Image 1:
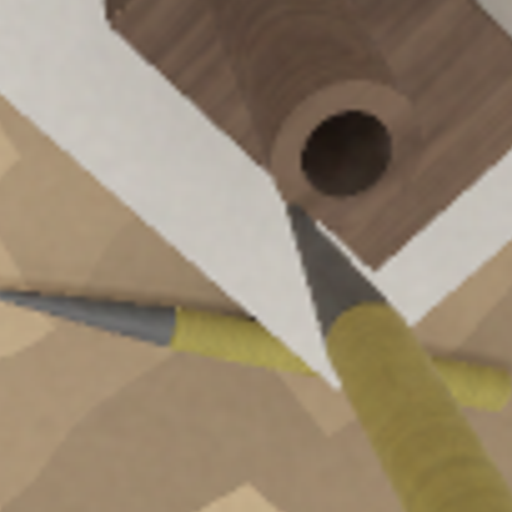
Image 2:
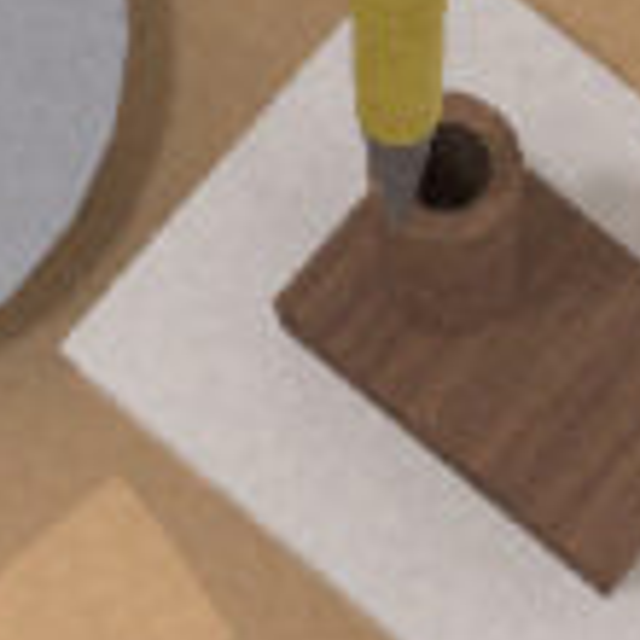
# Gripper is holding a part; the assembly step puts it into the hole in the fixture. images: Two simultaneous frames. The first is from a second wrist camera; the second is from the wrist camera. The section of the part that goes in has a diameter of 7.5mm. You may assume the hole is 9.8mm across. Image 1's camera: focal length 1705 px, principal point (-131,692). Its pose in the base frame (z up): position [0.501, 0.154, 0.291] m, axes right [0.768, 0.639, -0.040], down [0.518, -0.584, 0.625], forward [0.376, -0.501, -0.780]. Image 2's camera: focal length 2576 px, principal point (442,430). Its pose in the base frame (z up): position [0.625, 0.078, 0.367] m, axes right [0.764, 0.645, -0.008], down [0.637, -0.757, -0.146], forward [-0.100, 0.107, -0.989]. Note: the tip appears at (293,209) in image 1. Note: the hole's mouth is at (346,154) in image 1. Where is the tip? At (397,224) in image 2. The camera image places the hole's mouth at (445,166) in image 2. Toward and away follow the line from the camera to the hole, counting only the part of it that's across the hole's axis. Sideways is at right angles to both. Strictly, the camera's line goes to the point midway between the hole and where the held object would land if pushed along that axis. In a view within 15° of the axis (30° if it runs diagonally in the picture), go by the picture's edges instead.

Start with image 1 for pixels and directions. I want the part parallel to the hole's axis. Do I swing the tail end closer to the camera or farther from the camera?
Farther
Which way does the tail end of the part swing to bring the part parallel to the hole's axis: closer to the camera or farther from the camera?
Farther
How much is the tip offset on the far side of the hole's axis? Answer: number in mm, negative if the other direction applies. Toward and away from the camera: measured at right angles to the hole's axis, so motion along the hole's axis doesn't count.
3
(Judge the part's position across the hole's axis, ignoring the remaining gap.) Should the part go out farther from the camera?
No
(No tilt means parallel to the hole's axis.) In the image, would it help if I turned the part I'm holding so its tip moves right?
Yes
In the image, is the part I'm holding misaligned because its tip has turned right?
No
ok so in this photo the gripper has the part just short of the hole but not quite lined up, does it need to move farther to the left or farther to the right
farther to the right
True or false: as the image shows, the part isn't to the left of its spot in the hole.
False
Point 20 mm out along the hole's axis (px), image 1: (382,229)
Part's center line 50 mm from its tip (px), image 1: (400,401)
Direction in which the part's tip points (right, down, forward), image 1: [0.01, -0.57, 0.82]
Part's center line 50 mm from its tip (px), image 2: (398,52)
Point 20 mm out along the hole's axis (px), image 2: (443,114)
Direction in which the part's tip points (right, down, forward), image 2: [-0.02, 0.21, 0.98]
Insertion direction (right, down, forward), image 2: [0.01, 0.15, 0.99]
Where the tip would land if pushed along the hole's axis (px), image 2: (397,225)
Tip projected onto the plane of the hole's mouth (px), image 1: (292,208)
